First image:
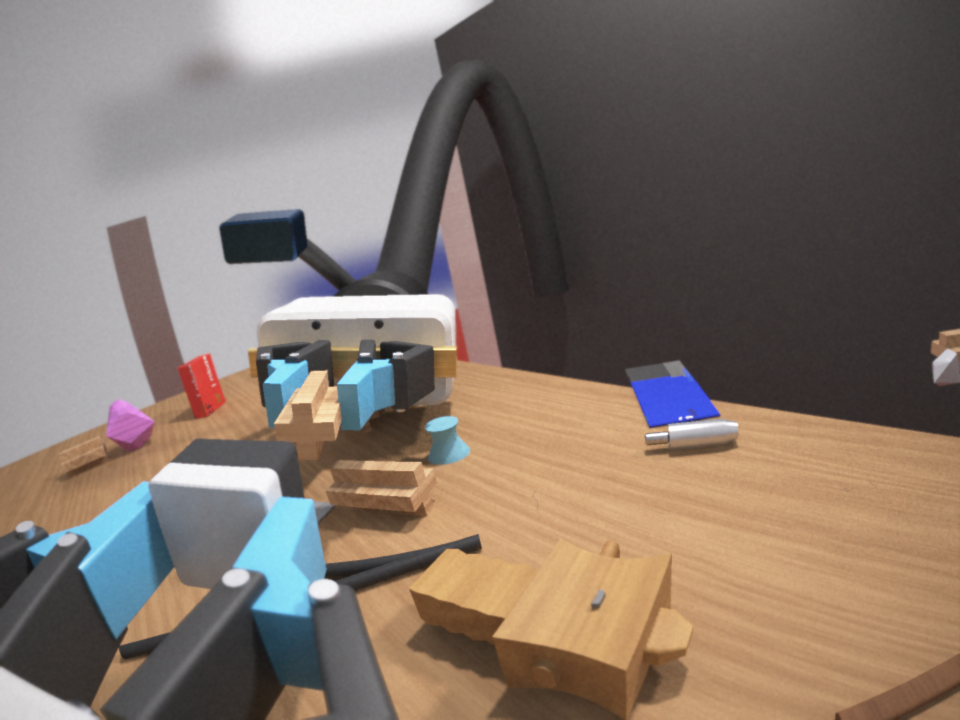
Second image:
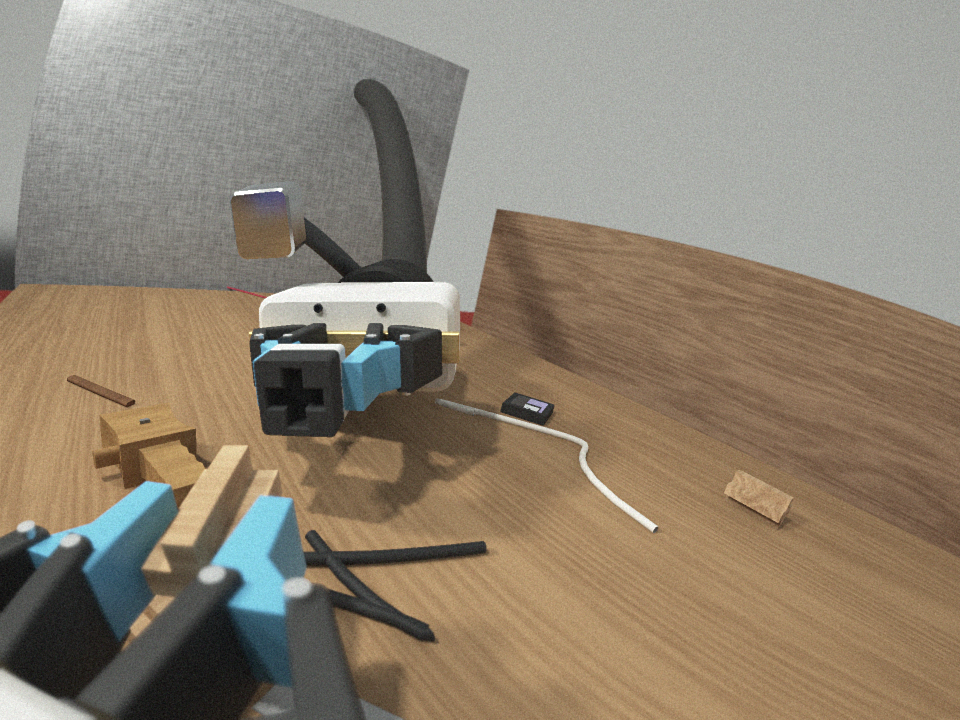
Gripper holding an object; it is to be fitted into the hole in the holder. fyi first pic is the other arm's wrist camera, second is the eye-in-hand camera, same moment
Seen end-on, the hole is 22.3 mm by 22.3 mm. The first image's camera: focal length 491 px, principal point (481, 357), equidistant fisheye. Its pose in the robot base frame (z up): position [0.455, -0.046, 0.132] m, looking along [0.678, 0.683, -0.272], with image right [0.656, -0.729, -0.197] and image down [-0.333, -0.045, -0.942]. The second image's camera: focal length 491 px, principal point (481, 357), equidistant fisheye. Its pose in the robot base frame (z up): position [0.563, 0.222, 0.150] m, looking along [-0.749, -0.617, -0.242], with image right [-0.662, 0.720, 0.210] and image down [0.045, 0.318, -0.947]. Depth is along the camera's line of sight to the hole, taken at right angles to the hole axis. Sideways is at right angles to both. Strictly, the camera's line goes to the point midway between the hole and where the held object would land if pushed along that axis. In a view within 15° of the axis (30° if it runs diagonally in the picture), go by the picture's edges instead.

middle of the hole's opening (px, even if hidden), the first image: (251, 491)
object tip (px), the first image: (304, 432)
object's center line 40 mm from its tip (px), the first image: (320, 397)
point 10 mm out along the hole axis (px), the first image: (264, 473)
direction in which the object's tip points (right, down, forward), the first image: [0.17, 0.23, -0.96]
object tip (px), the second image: (243, 481)
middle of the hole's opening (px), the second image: (294, 399)
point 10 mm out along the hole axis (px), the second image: (285, 409)
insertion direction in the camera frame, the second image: [-0.05, -0.26, 0.96]
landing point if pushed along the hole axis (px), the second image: (296, 413)
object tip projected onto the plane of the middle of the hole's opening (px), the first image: (254, 508)
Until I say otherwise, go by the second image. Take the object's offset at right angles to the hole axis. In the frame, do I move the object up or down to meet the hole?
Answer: up
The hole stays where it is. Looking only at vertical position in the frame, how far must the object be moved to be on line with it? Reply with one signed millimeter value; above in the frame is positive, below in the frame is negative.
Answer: +5.4 mm
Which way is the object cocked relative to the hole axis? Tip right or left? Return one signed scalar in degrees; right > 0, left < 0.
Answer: -6
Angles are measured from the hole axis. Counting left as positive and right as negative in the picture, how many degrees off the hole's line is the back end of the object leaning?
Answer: -6°
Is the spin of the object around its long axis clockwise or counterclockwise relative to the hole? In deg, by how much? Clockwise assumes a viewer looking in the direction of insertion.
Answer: 0 degrees
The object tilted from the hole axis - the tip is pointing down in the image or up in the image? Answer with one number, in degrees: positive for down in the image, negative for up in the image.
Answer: -1
